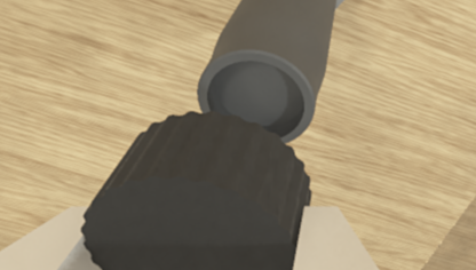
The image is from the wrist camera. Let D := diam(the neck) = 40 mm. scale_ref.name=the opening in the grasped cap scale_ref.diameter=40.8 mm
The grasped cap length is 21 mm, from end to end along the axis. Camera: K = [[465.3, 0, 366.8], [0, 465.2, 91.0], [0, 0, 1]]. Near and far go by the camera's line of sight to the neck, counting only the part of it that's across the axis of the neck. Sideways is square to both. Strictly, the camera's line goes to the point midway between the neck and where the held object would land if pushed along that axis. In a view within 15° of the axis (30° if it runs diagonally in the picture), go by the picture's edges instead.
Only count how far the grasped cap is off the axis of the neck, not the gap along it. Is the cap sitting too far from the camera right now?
No

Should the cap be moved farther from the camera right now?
Yes

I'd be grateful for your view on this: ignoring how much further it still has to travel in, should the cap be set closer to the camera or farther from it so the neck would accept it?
farther

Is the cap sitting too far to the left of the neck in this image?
Yes

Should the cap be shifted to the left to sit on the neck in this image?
No

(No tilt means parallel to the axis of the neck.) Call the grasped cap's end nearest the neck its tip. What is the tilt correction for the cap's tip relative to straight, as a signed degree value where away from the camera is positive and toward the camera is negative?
+2°

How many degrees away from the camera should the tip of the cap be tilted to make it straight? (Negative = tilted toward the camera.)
2°

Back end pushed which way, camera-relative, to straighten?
Toward the camera.
